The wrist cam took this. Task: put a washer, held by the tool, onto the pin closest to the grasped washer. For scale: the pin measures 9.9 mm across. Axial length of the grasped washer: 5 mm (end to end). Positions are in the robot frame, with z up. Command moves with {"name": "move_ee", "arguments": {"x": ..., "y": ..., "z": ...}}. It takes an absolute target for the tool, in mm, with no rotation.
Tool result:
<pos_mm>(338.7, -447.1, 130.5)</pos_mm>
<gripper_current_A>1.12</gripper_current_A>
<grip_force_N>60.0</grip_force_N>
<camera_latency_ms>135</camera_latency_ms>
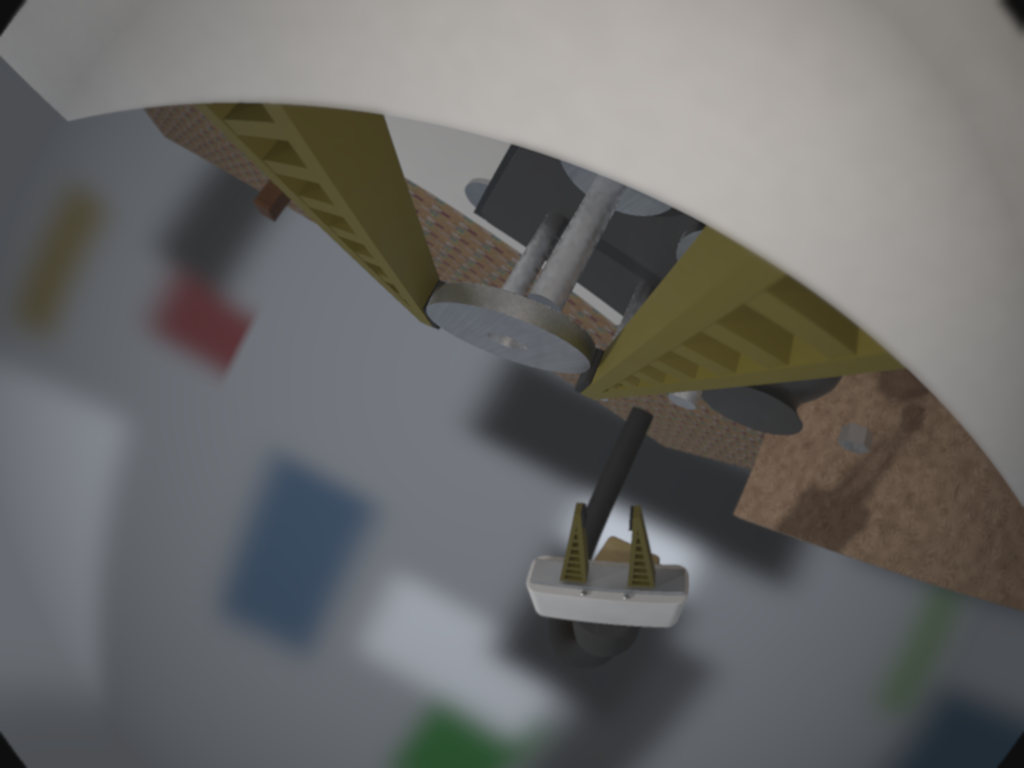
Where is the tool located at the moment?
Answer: (338.7, -447.1, 130.5)
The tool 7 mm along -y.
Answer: {"name": "move_ee", "arguments": {"x": 338.7, "y": -454.1, "z": 130.5}}
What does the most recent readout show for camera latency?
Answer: 135 ms
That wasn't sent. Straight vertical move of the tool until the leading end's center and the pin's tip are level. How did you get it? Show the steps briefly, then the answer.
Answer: Now at (338.7, -447.1, 130.5)
Move by (0.0, 0.0, -9.6)
x: 338.7 + 0.0 = 338.7
y: -447.1 + 0.0 = -447.1
z: 130.5 - 9.6 = 120.9
Final answer: {"name": "move_ee", "arguments": {"x": 338.7, "y": -447.1, "z": 120.9}}
